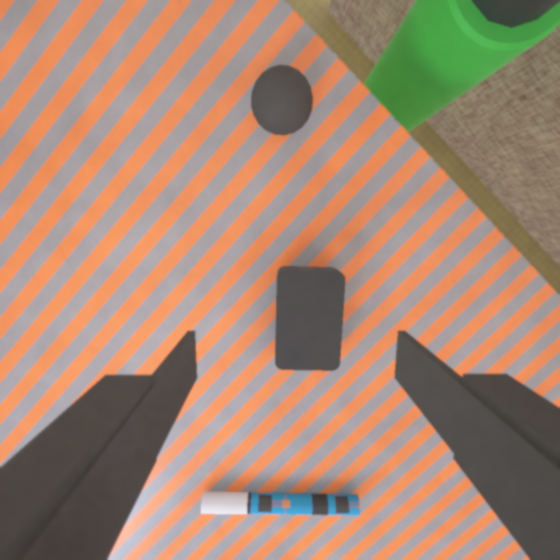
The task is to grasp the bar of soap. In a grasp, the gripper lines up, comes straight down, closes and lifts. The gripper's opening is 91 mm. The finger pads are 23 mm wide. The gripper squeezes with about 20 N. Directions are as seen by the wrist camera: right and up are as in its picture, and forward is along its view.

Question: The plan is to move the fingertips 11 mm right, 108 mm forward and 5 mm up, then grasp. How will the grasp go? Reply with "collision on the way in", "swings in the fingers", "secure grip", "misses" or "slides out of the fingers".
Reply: secure grip
